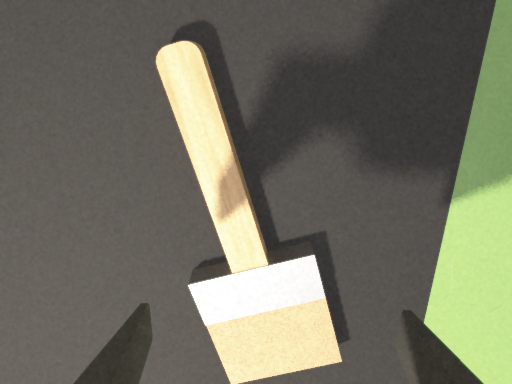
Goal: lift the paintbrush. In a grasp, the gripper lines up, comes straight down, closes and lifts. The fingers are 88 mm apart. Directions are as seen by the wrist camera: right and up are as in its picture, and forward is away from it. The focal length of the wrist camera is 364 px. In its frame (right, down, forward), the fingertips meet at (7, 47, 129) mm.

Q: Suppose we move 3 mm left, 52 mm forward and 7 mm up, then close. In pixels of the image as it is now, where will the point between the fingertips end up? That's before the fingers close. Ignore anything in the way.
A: (263, 272)

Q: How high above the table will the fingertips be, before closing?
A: 8 mm

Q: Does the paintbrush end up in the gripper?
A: Yes

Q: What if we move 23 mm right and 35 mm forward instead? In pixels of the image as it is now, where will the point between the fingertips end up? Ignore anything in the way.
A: (320, 295)
